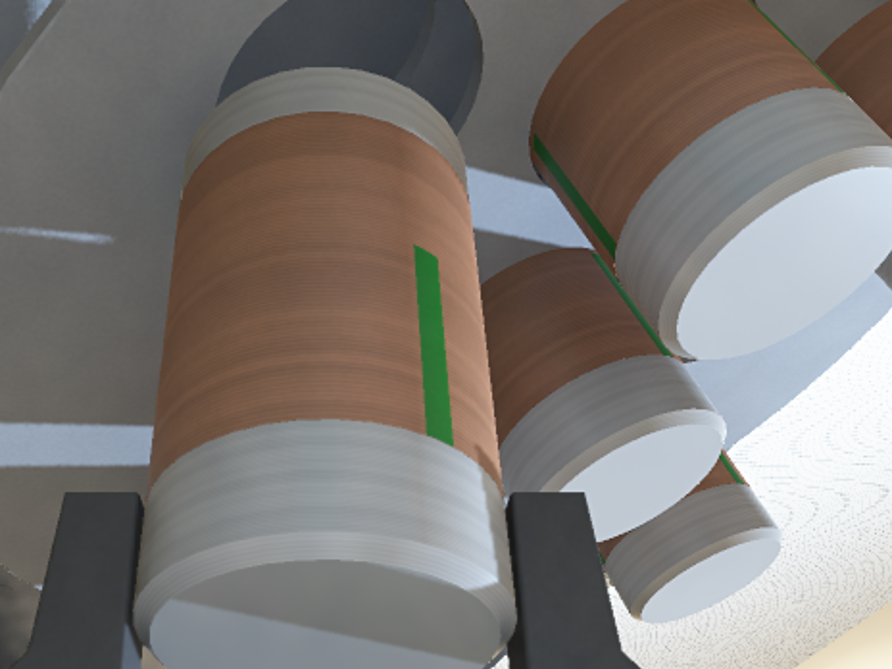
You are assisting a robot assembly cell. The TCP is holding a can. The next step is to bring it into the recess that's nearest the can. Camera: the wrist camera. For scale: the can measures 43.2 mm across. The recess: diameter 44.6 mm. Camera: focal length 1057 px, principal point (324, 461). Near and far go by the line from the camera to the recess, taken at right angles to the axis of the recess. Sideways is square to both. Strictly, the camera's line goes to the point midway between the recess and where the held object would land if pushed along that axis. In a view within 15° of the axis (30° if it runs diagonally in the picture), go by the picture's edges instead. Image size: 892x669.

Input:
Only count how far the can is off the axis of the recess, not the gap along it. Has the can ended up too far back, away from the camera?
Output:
Yes
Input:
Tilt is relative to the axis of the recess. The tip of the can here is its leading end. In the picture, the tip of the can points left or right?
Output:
right
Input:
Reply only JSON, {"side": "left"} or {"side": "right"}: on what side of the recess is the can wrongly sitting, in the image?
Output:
{"side": "left"}
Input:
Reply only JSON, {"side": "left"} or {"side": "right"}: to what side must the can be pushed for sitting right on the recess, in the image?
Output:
{"side": "right"}
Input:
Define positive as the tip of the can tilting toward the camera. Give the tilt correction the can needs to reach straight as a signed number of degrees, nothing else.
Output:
10
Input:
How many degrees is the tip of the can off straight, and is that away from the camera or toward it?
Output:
10°, away from the camera
